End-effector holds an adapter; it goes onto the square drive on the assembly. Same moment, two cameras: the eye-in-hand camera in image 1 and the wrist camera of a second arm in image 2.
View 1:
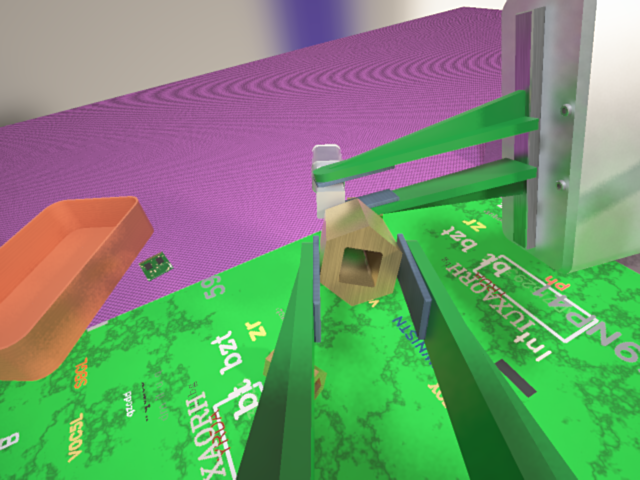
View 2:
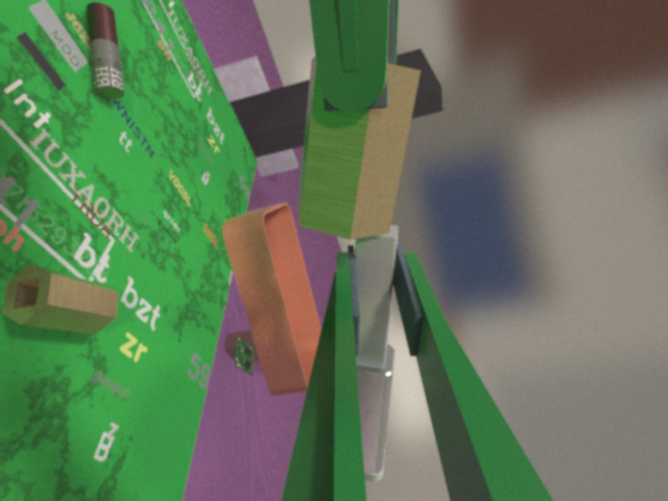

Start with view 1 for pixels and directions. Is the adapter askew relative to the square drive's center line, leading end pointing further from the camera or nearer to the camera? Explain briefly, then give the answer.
Leading end at [350, 230]
30 mm back along its center line: [356, 253]
If it were straight, that would be at [357, 261]
The difference has a component of 7.0 px nearer to the camera
At about 2.38 px/mm, that's 7.0 / 2.38 = 2.9 mm
Its back end leans asin(2.9 / 30) = 6° that way, so its leading end points further from the camera
Answer: Further

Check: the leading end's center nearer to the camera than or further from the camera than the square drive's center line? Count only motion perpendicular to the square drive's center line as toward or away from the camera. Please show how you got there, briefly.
View 1: leading end at [350, 230], square drive at [330, 205]
View 2: leading end at [341, 222], square drive at [377, 229]
Let g be the gap along the axis, d the offset away from view 1's camera, and s the offset to the right in view 1
s ≈ 7.1 mm
In view 1 it looks 11.9 mm out along the axis: 0.32 g + 0.94 d - 0.06 s = 11.9
In view 2 it looks 1.6 mm out along the axis: 0.95 g - 0.02 d - 0.31 s = 1.6
Solving: g = 4.2 mm, d = 11.7 mm
Answer: Further

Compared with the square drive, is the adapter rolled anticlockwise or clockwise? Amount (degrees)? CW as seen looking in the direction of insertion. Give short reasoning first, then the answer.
Across its leading end, its midline runs from [322, 225] to [378, 234]
Matched to the square drive, that would run from [322, 230] to [379, 229]
So it's rolled about 10° clockwise
Answer: Clockwise, 10°
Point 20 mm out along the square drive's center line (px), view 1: [332, 221]
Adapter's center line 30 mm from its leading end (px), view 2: [356, 117]
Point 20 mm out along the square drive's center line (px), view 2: [382, 166]
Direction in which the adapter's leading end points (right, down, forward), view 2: [-0.13, 0.92, 0.37]
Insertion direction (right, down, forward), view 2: [-0.03, 0.93, 0.37]
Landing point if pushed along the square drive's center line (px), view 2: [340, 235]
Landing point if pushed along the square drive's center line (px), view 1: [350, 226]

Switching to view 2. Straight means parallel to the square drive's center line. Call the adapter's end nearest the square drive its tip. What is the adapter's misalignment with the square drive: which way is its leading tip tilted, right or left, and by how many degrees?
Left, 6 degrees
